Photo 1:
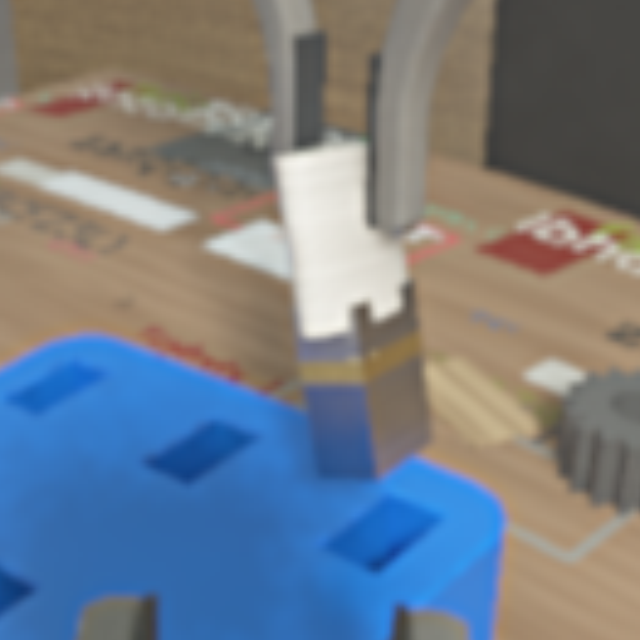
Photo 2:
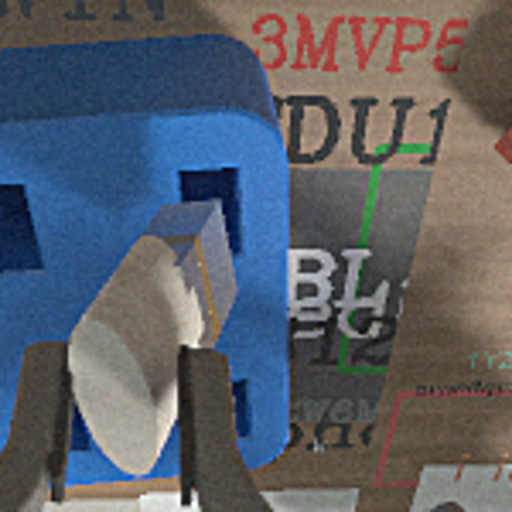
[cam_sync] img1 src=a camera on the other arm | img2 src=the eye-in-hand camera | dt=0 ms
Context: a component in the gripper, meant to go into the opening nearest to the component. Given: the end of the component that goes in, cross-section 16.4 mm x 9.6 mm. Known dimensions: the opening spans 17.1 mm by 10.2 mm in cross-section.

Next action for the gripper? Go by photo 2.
Tilt the component's tail end 16° to the right and 7° away from the viewer, pivoting on its tip. Turn it 8° clockwise, as seen from its tail end. Move the component 2 mm to the right and 1 mm away from the viewer. Then slide it straight in.

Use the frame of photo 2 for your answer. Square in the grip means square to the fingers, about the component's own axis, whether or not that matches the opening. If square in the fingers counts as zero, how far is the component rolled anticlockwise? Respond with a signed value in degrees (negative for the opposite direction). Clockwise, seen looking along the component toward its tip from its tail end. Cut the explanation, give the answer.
+17

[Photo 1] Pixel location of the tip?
(377, 460)

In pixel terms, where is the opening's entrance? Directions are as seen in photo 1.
(383, 528)

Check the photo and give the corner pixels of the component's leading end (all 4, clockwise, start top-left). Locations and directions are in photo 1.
(320, 478), (376, 441), (431, 443), (378, 481)

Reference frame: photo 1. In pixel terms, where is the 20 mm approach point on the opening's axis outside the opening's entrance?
(386, 410)

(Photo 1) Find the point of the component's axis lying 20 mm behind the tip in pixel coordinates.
(358, 322)

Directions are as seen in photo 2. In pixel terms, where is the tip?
(202, 247)

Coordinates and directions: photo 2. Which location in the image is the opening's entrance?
(210, 216)

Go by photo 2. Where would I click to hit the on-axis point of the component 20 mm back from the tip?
(169, 306)

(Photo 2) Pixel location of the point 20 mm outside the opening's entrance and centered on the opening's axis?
(216, 281)

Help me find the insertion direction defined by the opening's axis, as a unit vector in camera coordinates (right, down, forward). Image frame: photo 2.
[-0.08, -0.68, 0.72]

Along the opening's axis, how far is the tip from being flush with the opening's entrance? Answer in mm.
11 mm

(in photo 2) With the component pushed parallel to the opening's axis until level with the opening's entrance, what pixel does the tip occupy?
(199, 214)

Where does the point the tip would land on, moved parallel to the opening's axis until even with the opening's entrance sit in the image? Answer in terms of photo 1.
(376, 522)

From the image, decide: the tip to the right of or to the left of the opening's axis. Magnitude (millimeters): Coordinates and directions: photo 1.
1 mm left

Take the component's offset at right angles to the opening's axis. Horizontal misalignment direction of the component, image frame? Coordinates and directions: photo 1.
left

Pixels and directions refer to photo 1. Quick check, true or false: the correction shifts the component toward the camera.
True

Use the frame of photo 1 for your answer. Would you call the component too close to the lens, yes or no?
No
